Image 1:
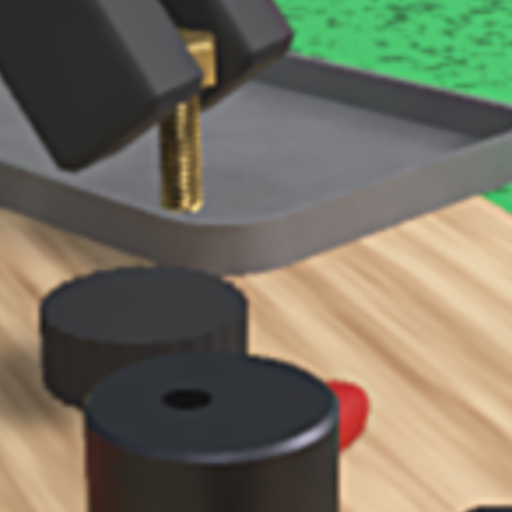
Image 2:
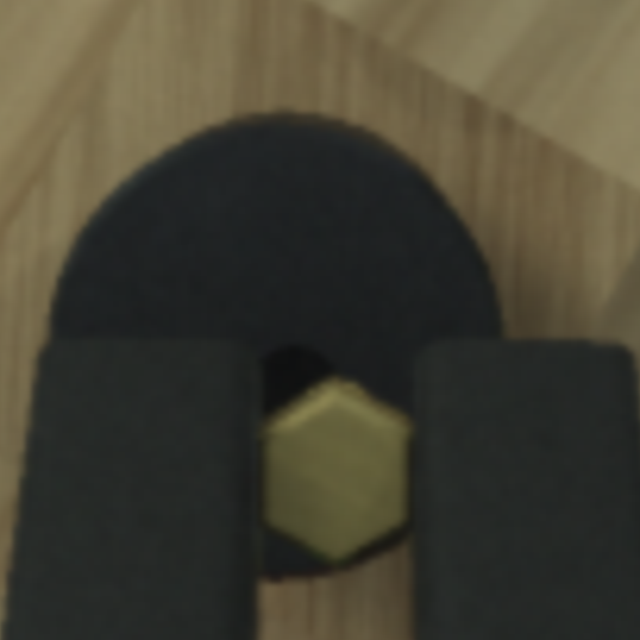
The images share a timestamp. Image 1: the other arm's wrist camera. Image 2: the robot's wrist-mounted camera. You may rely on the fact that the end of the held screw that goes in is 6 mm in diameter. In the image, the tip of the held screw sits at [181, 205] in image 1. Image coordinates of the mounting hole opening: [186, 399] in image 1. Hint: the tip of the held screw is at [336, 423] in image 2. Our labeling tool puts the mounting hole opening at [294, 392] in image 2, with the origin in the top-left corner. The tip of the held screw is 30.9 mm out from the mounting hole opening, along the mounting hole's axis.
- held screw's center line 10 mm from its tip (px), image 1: [179, 135]
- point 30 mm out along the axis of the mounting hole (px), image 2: [286, 450]
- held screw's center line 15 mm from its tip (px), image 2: [336, 458]
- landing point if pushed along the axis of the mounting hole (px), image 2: [336, 367]
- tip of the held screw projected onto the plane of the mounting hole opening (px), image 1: [185, 410]
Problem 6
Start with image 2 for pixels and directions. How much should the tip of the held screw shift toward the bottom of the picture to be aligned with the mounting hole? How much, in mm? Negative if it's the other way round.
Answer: 2
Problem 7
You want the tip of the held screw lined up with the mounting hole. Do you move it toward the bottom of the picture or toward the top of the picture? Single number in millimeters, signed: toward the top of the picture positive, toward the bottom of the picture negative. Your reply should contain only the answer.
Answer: -2
